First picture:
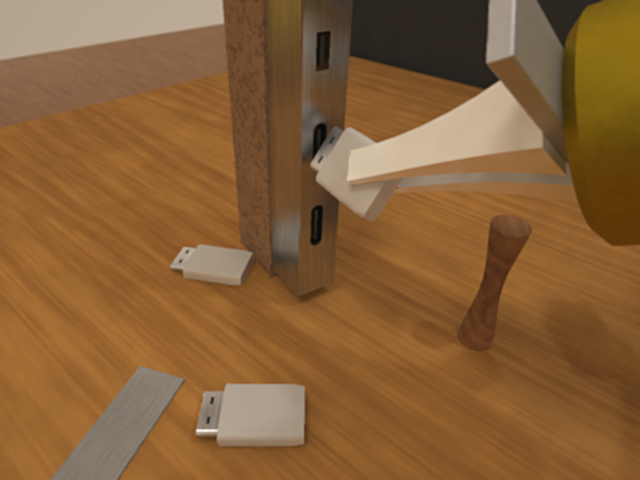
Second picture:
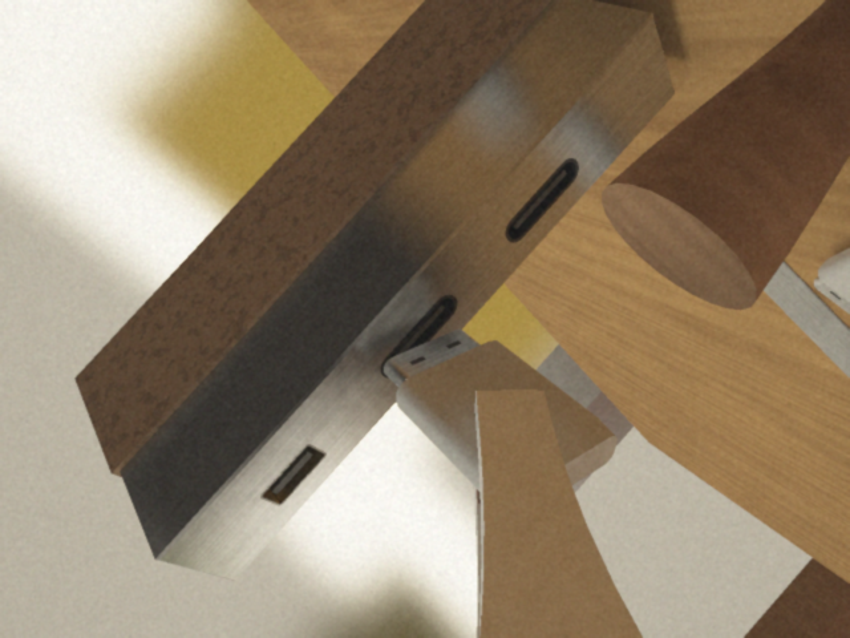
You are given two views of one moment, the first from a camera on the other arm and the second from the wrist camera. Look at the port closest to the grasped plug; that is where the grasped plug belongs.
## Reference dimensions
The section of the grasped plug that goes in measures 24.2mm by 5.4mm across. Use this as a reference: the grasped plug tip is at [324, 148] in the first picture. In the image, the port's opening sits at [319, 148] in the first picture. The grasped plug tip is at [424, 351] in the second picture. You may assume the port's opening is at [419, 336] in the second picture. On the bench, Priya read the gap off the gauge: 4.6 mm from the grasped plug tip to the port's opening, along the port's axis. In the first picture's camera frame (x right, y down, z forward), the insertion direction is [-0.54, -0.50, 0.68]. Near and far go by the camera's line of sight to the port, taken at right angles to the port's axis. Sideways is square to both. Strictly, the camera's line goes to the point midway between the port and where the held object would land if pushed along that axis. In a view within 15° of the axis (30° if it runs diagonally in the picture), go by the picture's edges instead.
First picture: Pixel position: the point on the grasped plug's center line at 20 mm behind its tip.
[347, 164]

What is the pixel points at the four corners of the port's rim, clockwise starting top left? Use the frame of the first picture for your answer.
[315, 126], [325, 123], [323, 169], [313, 171]

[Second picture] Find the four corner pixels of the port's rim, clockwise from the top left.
[446, 294], [457, 306], [392, 377], [380, 367]

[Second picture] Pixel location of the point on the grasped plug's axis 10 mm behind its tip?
[448, 372]

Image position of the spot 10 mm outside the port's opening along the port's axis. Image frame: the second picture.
[442, 357]

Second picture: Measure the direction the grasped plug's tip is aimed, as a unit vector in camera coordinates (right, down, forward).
[-0.58, -0.48, 0.66]

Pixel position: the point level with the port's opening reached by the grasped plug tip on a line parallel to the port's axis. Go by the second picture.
[414, 342]

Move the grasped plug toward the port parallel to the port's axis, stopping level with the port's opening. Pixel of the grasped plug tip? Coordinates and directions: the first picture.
[319, 145]

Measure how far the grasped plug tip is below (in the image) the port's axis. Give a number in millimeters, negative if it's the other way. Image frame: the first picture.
-1.4

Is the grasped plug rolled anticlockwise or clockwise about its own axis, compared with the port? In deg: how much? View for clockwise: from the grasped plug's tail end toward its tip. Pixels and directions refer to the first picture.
35.6° clockwise

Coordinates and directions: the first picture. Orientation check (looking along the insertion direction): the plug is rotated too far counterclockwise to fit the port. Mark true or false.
False

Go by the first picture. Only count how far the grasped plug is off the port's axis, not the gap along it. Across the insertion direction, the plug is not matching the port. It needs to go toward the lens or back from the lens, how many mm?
Back from the lens, 1.1 mm.

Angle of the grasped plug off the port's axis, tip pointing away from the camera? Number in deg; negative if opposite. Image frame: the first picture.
0.2

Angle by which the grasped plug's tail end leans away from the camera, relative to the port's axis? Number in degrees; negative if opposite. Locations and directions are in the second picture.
0.8

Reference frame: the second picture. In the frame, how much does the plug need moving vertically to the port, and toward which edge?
1.8 mm, toward the top edge

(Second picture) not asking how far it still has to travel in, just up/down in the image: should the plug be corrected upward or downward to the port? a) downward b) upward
b
